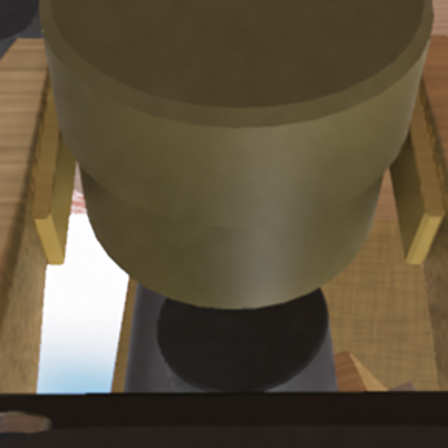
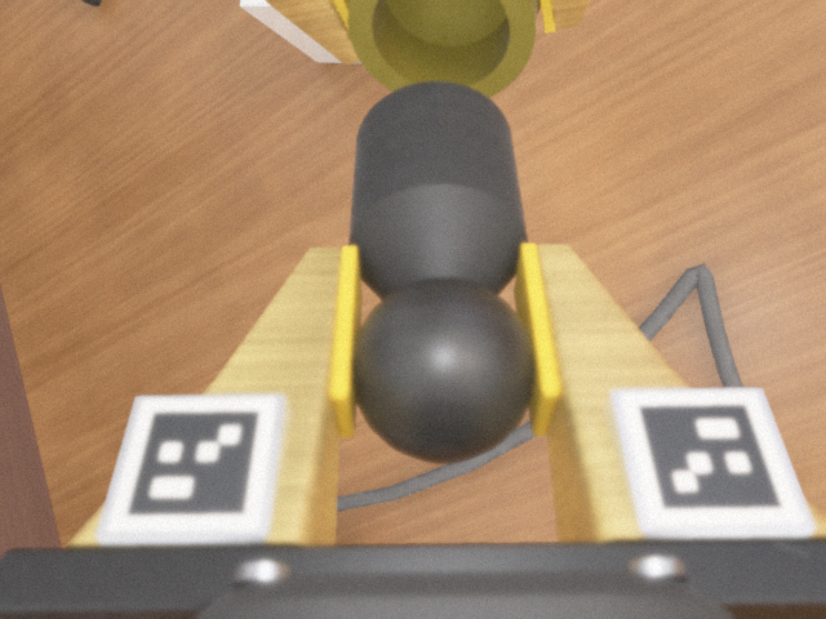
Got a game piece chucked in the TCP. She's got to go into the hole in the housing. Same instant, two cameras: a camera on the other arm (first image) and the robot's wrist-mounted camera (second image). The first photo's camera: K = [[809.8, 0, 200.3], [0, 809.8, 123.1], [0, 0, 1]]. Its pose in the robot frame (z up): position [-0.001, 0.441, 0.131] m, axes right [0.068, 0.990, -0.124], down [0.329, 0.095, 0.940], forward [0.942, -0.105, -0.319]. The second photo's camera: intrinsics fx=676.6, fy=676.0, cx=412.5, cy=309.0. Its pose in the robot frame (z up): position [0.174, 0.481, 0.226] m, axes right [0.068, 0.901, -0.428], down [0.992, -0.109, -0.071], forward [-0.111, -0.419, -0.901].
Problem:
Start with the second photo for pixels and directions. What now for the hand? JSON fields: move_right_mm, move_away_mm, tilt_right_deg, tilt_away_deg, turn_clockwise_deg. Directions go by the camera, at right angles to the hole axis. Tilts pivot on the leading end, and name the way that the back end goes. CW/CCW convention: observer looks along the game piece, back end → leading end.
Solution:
{"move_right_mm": -2.4, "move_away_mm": 0.6, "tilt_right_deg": -7, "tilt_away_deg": 8, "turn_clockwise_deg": 0}
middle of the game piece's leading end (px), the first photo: (240, 316)
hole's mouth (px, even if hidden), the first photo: (229, 184)
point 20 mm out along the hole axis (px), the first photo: (226, 273)
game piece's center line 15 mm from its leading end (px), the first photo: (253, 370)
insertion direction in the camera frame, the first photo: [0.00, -0.72, -0.69]
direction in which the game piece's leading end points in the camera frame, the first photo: [-0.17, -0.77, -0.62]
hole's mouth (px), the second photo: (440, 33)
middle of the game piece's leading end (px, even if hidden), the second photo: (433, 148)
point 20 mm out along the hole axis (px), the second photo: (428, 101)
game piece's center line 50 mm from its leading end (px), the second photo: (443, 385)
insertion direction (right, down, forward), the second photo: [0.13, -0.85, 0.51]
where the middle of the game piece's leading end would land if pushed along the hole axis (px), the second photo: (452, 33)
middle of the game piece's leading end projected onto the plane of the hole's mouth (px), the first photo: (248, 182)
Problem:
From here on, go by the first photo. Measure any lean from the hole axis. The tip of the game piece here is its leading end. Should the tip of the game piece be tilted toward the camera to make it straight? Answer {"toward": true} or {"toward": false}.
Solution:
{"toward": true}
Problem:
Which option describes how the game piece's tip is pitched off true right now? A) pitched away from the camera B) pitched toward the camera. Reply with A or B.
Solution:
A
